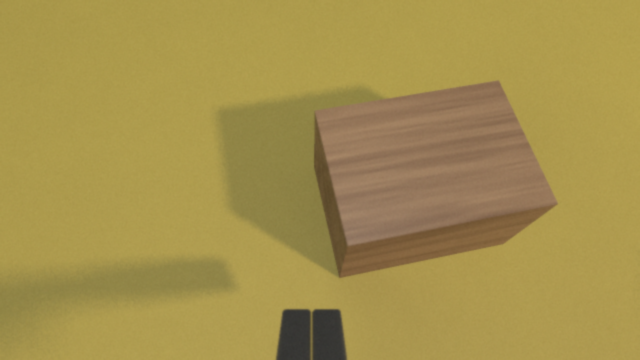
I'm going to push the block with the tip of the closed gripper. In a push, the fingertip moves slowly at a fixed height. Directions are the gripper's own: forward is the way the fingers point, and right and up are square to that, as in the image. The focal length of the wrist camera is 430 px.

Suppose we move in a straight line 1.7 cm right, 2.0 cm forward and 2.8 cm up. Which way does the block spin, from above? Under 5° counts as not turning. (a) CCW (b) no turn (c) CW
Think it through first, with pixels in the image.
The push goes from (311, 324) to (375, 190).
In the image, it goes mostly up.
The center of mass is at (416, 182). Projected to the push's height, it's at (426, 162).
The push's line passes left of the center of mass.
Pushing up, left of the center of mass, turns it clockwise.
Answer: c
